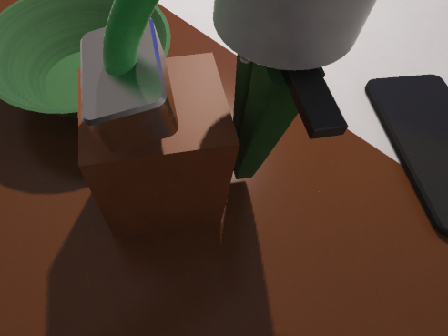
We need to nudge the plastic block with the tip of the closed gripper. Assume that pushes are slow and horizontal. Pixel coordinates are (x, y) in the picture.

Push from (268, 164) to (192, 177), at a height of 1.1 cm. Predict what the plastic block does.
It slides along with almost no turn.

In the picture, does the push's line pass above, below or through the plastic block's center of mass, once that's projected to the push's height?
Through it

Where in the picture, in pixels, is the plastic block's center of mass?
(158, 154)
